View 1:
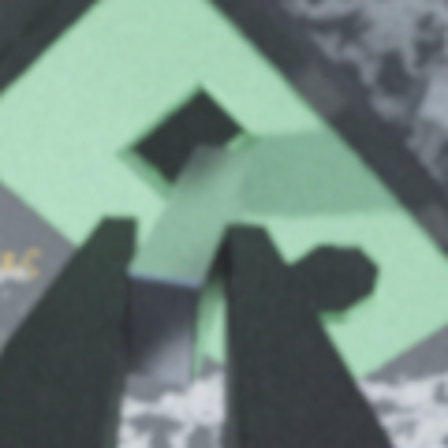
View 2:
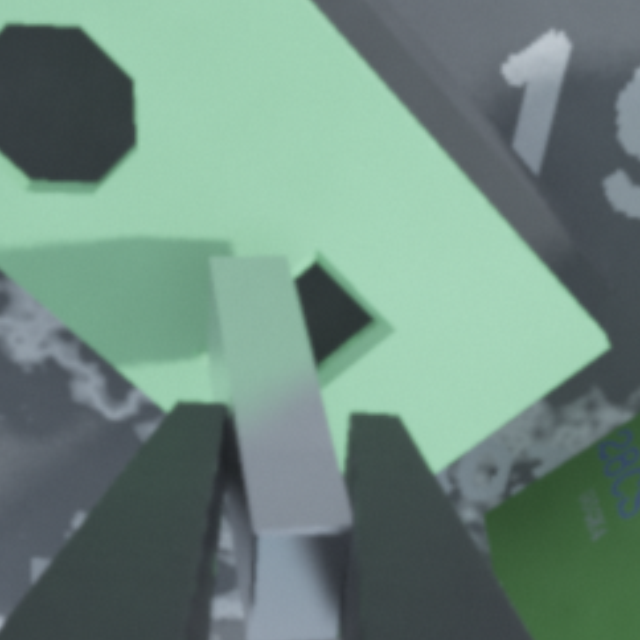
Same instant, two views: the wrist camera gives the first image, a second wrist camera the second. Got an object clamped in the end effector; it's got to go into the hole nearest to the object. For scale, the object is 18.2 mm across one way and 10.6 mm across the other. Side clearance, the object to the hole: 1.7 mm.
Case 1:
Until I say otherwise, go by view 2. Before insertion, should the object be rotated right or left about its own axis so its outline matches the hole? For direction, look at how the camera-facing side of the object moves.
right

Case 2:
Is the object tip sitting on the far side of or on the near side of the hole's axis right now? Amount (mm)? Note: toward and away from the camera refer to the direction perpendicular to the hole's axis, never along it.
near side, 7 mm

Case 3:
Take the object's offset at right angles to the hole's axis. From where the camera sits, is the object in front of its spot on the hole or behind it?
in front

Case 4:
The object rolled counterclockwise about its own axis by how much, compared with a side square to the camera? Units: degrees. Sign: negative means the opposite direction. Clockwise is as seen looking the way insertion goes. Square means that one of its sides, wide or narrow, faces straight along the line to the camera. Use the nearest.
-11.1

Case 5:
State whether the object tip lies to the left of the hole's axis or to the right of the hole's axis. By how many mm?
left, 7 mm

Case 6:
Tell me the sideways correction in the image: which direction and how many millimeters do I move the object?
Right, 7 mm

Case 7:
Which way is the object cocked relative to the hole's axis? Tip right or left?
left

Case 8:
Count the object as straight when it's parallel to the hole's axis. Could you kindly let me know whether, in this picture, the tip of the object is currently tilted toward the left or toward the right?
The tip is tilted toward the left.

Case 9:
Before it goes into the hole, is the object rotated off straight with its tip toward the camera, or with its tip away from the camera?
It's rotated with its tip toward the camera.

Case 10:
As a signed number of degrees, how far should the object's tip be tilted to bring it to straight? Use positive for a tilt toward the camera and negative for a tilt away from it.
-7.1°
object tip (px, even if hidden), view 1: [221, 190]
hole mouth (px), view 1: [187, 145]
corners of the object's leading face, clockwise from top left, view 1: [200, 146], [249, 153], [240, 232], [194, 225]
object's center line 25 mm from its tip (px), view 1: [197, 245]
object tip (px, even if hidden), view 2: [245, 309]
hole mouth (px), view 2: [294, 342]
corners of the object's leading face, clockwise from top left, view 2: [212, 257], [282, 256], [276, 357], [210, 359]
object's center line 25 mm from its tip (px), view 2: [267, 421]
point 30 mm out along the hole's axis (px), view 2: [290, 454]
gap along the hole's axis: 4 mm
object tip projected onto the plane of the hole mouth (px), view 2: [247, 295]
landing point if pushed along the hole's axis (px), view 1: [221, 179]

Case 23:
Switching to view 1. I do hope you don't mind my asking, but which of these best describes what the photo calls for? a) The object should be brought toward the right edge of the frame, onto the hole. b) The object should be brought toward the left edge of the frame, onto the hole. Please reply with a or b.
b

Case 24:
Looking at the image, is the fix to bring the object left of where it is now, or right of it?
The fix is to bring it left.
